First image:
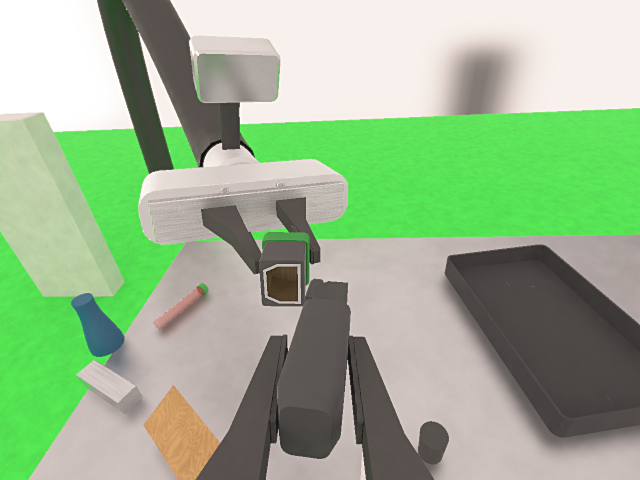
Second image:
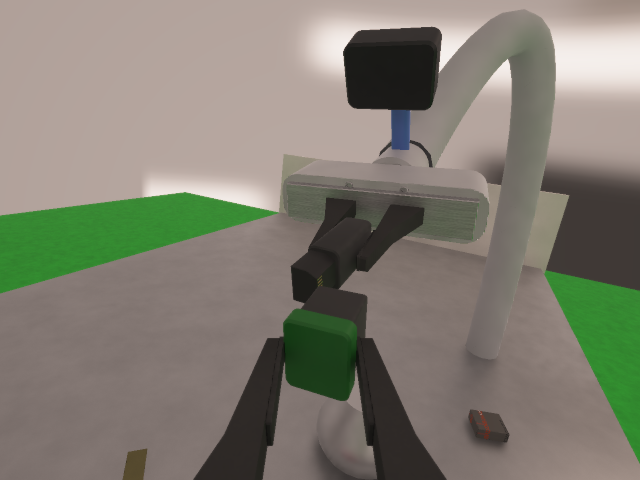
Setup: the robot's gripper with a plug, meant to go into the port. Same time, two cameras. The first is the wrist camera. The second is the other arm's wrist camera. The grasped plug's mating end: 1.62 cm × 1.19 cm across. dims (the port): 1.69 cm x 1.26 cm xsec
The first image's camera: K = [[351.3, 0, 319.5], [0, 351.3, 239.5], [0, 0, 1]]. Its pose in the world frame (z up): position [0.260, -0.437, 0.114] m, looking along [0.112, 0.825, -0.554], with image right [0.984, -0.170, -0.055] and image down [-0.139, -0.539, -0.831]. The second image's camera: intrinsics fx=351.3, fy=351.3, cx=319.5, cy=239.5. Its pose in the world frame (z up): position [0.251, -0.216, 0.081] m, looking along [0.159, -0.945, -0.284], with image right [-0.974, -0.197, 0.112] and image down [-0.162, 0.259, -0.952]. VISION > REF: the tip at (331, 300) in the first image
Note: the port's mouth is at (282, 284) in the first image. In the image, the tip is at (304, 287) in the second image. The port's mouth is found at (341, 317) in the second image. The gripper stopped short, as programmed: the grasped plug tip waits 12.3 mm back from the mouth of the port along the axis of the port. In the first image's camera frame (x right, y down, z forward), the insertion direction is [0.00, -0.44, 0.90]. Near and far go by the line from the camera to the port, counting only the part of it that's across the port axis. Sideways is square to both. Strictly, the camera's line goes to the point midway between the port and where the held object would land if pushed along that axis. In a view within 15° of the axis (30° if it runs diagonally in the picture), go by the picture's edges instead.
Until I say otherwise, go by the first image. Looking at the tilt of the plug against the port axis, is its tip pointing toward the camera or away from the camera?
away

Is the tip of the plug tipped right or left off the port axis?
right

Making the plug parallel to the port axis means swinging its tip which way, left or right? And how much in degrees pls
7.7° left

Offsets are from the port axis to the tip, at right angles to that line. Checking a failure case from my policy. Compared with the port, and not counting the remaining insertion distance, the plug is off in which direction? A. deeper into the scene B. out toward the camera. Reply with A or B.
B

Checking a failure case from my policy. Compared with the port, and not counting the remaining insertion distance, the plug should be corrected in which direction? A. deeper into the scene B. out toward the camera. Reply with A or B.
A
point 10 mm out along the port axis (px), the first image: (279, 298)
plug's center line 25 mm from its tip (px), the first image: (322, 342)
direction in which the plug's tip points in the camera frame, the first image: [0.13, -0.37, 0.92]
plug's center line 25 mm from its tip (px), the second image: (333, 259)
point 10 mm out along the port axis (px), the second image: (349, 302)
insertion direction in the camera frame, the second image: [-0.37, 0.35, -0.86]
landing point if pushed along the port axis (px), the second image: (290, 303)
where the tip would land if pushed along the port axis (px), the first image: (330, 282)

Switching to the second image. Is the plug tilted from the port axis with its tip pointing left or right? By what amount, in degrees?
4.5° left

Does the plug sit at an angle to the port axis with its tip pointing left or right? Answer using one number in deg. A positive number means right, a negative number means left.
-4.5
